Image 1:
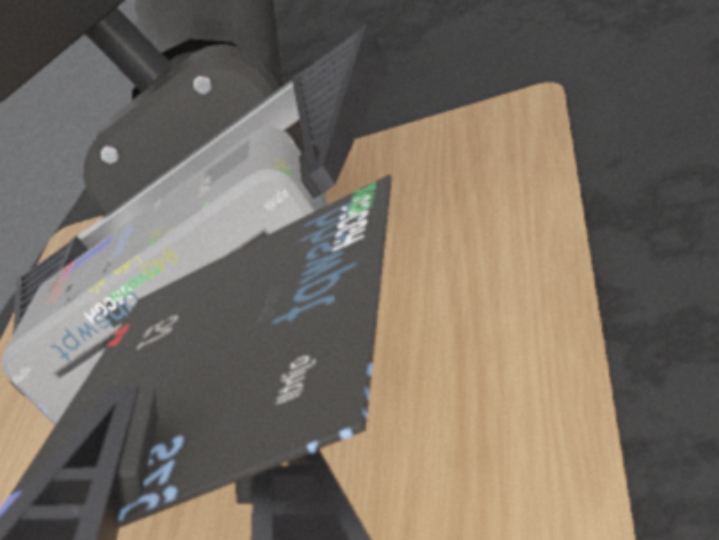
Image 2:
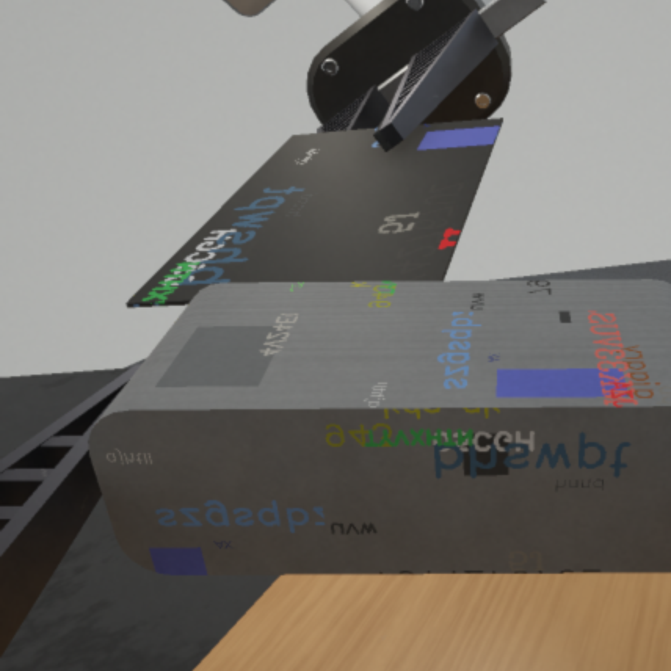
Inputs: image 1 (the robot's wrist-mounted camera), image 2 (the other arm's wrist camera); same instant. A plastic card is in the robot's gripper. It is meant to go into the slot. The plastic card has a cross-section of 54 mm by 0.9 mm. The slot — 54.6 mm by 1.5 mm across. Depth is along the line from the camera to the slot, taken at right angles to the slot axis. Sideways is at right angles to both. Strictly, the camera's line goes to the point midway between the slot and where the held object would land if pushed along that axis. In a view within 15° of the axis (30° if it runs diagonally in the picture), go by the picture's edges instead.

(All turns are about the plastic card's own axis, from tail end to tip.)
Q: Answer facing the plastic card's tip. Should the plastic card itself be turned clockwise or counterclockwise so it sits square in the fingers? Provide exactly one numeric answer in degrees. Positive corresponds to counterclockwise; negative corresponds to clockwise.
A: +28

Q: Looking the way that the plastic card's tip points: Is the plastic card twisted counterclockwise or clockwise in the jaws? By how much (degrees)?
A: Counterclockwise, 28 degrees

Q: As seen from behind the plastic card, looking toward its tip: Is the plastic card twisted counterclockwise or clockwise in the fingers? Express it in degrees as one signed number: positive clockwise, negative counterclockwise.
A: -28

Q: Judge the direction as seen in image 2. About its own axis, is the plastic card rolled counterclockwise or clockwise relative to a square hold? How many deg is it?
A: Clockwise, 28 degrees
